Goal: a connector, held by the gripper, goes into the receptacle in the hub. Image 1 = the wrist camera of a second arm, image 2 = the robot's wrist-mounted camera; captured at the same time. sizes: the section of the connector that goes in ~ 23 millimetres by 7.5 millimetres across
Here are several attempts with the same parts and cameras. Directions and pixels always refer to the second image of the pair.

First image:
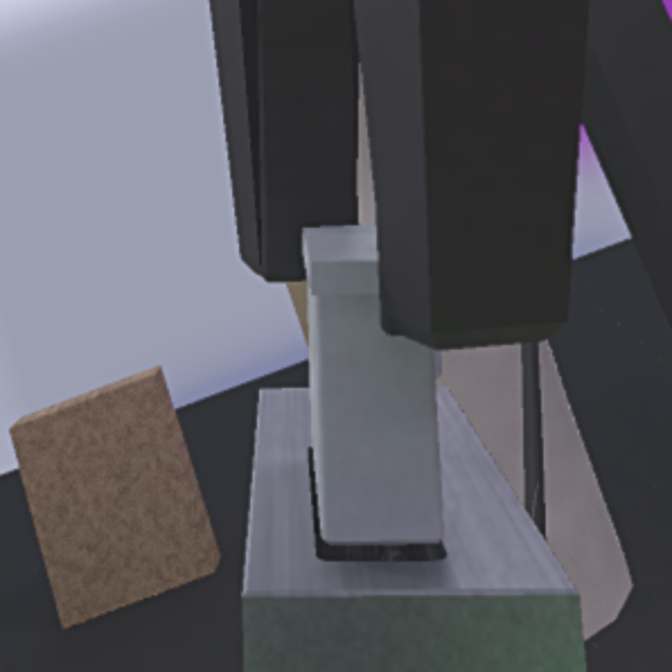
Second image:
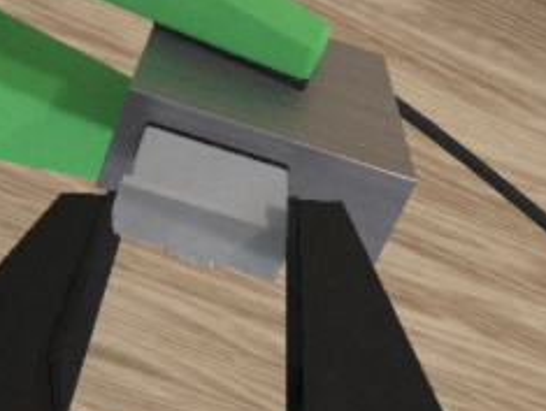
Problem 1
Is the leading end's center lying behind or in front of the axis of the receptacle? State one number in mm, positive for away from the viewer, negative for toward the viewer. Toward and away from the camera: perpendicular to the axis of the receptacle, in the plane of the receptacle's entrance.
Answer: 0.1
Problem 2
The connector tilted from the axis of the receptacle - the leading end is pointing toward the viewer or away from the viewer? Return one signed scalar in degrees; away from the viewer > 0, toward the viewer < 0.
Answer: 0
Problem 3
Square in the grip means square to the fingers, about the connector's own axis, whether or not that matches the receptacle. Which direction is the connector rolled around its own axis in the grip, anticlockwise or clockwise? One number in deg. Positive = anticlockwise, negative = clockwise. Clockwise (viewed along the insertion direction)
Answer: -18
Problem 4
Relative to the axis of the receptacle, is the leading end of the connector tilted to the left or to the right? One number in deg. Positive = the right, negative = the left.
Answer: 0
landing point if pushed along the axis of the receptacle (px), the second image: (210, 164)
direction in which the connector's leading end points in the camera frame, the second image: [0.02, -0.35, 0.94]

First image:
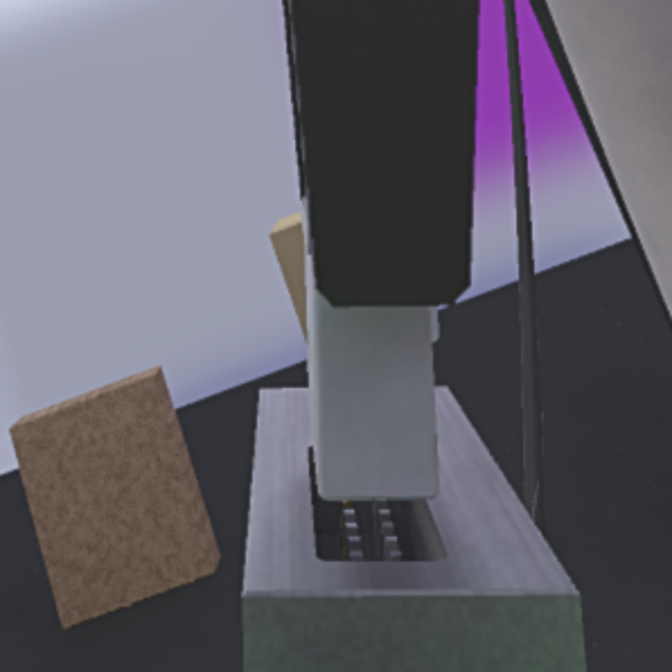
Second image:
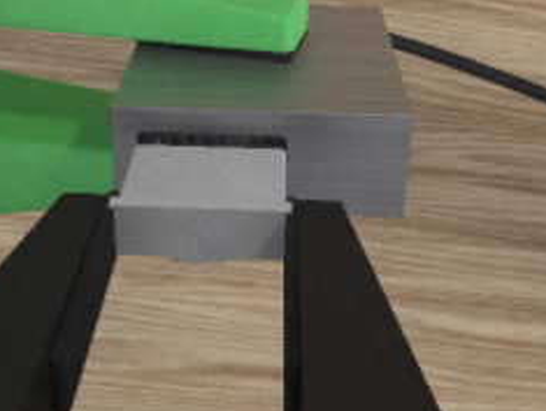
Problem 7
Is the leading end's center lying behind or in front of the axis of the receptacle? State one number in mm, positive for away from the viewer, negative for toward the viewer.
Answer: 0.0
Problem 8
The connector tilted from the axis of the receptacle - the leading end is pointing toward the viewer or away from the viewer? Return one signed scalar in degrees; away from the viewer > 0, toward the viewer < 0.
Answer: 0
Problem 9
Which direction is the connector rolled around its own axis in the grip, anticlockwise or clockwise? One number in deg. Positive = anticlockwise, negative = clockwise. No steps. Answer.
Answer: 0
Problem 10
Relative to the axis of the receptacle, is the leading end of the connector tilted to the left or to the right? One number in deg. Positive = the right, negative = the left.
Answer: 0
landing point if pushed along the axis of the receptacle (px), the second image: (212, 156)
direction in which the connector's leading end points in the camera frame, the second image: [0.02, -0.35, 0.94]

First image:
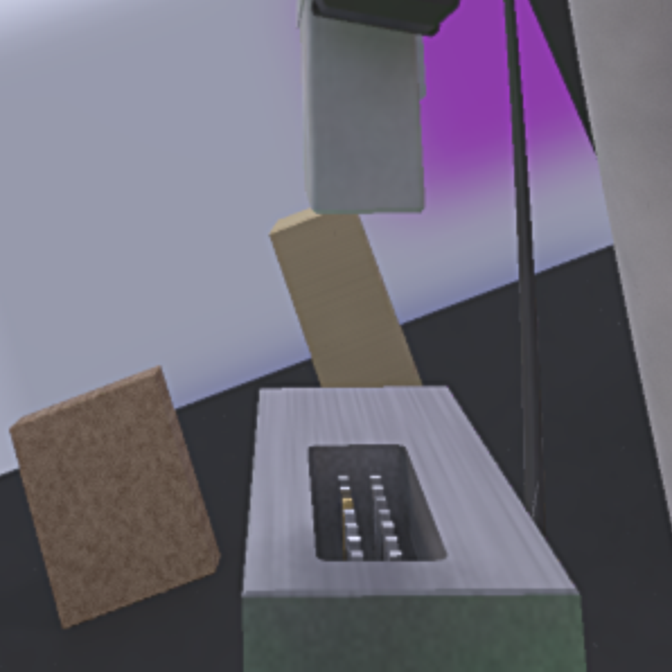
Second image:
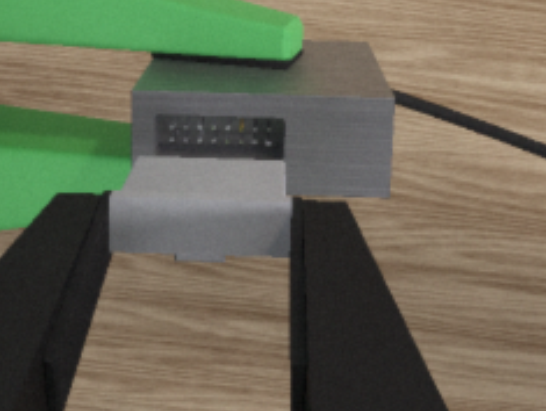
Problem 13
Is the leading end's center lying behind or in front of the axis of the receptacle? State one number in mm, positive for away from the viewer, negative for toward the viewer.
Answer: 0.1
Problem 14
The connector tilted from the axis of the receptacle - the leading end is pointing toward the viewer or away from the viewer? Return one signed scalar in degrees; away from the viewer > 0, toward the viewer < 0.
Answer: 0
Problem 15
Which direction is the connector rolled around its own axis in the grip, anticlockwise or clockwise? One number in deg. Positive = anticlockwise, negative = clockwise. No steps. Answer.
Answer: 0
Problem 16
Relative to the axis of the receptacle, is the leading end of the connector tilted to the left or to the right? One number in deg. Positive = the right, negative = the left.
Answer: 0
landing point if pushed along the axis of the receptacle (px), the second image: (219, 138)
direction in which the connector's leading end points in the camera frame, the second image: [0.01, -0.16, 0.99]

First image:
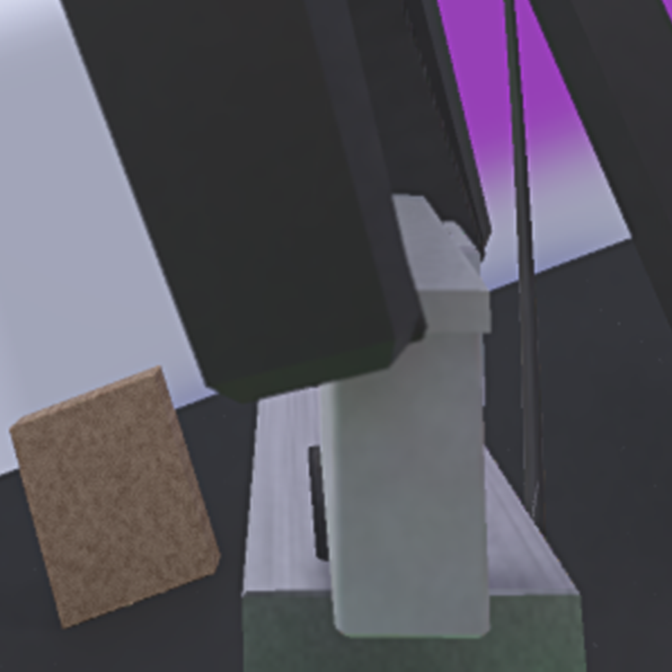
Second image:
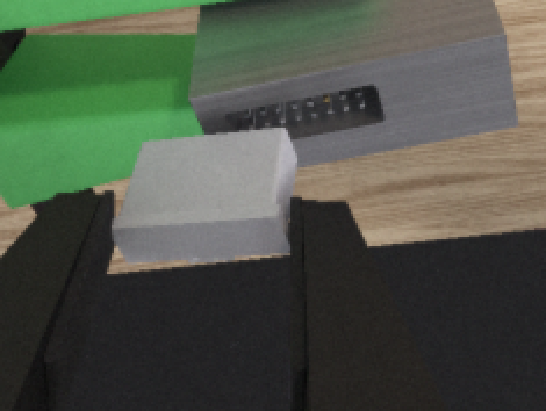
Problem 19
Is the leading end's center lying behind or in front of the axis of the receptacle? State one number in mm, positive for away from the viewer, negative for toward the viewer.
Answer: 4.3
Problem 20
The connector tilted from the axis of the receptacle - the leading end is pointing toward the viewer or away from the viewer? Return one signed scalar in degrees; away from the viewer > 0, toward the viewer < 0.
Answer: -3
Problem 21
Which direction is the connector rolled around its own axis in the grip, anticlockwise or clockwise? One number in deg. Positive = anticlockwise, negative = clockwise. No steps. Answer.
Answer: 17
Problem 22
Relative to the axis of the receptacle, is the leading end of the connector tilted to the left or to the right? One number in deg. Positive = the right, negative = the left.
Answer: 6
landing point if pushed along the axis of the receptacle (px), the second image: (220, 136)
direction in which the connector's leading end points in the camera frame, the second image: [0.12, -0.61, 0.78]

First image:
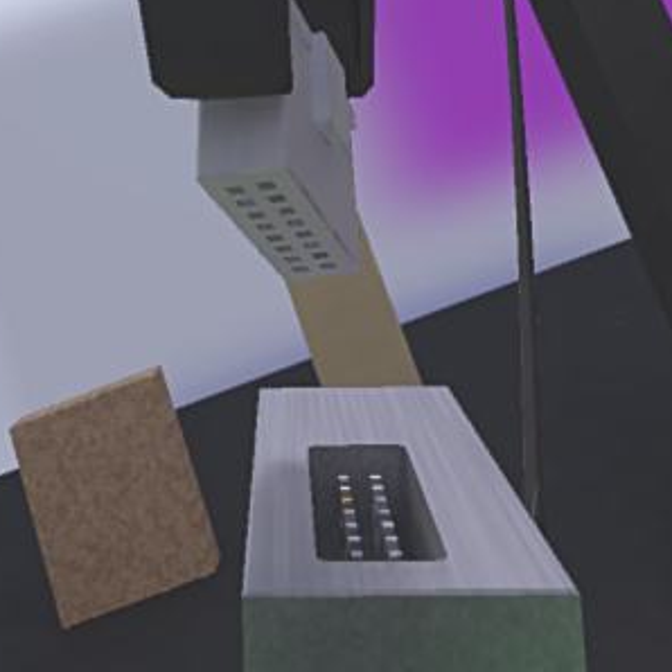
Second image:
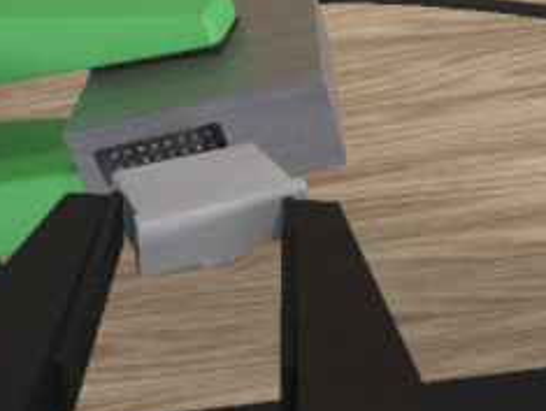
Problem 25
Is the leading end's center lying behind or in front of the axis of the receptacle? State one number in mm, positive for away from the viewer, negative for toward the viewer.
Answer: -8.5
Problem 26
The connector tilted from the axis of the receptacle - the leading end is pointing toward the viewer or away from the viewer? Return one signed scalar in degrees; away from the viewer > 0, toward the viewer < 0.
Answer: 14
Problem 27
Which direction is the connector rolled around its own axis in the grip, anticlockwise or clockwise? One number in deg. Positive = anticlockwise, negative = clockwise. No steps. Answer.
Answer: 2
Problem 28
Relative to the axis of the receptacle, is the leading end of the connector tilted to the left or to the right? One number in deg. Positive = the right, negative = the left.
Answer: -24
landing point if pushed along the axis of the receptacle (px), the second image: (196, 119)
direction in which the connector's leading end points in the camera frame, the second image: [-0.43, -0.23, 0.87]
